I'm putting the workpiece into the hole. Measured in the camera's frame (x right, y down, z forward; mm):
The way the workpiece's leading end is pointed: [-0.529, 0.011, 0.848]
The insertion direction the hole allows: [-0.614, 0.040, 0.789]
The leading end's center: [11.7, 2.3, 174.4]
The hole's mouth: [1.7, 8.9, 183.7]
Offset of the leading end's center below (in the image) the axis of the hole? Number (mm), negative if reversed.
-6.1

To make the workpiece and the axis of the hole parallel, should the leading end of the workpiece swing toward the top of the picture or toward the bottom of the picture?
down

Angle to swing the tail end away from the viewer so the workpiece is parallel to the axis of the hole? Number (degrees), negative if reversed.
6

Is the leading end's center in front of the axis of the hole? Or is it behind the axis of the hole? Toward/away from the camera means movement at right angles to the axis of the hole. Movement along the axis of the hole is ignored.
behind
